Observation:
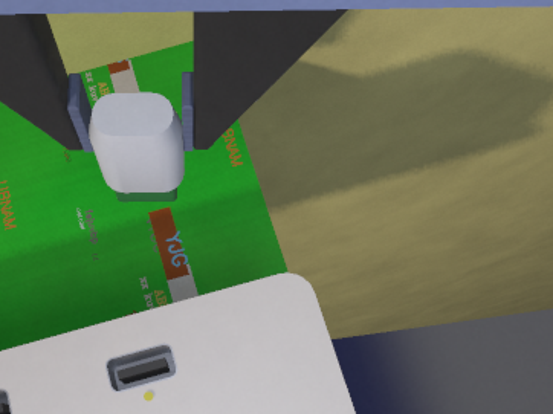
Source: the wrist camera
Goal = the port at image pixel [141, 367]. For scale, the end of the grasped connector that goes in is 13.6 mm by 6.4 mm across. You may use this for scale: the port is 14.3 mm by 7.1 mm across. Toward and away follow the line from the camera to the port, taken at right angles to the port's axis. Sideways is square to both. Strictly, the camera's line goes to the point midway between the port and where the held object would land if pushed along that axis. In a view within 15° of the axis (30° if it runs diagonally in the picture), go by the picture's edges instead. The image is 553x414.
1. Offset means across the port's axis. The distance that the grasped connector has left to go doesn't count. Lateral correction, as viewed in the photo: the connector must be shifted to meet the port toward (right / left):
Left

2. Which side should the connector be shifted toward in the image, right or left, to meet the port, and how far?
Left, 15.9 mm

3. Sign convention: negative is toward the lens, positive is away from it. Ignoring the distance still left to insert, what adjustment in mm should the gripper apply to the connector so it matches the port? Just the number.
-37.1

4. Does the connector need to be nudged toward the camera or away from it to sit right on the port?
Toward it

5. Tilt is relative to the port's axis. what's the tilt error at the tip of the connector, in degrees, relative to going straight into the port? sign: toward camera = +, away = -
-3.7°

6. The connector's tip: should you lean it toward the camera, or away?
toward

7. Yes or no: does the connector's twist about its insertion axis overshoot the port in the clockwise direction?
Yes

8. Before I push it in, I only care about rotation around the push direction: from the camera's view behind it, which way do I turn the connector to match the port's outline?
Counterclockwise
